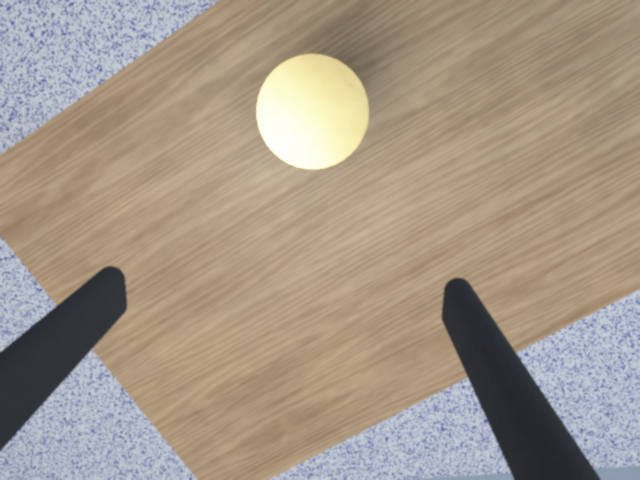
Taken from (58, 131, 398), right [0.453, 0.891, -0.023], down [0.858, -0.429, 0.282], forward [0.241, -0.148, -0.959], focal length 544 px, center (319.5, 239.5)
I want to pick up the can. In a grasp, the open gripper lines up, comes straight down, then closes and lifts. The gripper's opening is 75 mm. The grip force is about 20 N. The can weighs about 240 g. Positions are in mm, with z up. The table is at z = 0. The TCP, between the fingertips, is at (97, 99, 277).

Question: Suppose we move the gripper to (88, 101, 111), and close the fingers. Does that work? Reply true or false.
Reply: false
